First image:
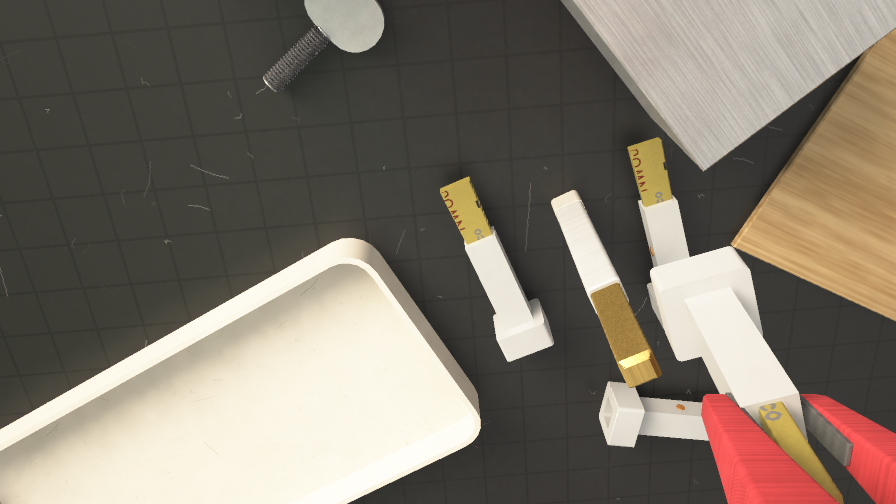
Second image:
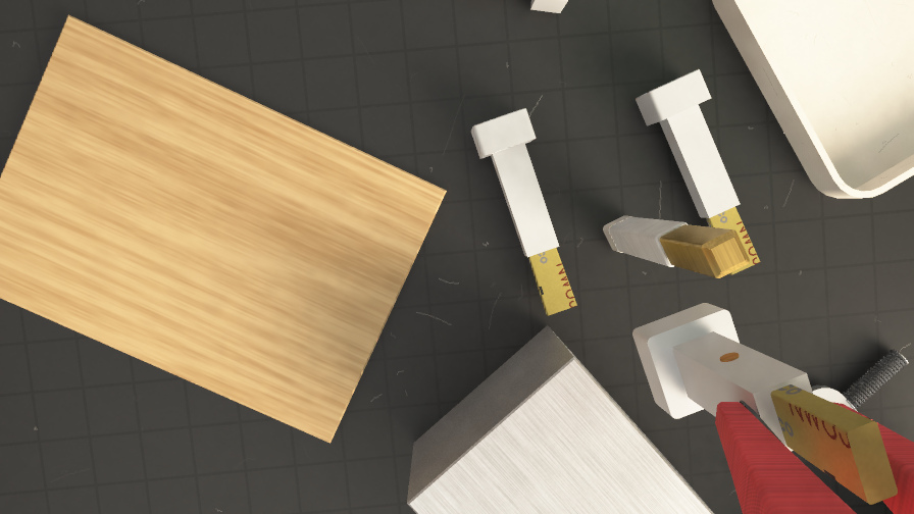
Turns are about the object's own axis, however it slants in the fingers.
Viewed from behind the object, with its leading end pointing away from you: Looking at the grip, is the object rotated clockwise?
no
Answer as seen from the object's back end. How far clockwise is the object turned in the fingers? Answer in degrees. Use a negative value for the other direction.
-20
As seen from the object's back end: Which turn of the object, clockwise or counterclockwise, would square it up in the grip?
clockwise
